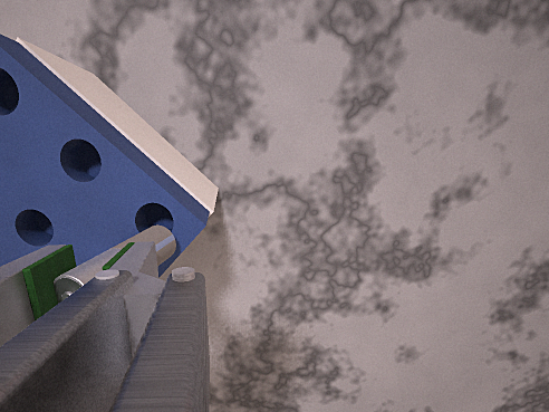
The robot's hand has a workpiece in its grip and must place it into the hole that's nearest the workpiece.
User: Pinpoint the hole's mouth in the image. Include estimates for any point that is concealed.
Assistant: (154, 222)
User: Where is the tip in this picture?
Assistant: (160, 241)
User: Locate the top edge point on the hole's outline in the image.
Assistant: (152, 202)
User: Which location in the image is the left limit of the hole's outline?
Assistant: (135, 222)
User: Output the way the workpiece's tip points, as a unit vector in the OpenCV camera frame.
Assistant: [0.34, -0.39, 0.86]
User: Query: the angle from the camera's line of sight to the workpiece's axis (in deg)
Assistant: 36°
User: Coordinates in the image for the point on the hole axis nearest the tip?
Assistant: (152, 224)
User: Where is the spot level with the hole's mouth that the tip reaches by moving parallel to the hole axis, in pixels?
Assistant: (162, 239)
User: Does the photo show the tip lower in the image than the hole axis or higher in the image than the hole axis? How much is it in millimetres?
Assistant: lower, 7.3 mm
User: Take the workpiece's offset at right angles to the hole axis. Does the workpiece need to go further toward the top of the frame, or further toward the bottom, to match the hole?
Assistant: Further toward the top
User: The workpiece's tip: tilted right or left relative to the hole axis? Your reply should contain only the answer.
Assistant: right
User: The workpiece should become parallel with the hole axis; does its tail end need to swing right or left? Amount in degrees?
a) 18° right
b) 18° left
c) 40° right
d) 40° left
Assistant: a
